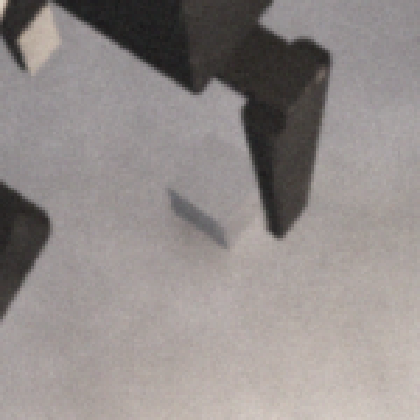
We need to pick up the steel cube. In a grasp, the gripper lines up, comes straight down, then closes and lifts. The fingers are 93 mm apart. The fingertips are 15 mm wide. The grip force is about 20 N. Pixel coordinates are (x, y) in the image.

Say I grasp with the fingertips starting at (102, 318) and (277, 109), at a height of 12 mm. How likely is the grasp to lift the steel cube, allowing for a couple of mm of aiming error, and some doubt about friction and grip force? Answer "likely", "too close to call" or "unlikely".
likely
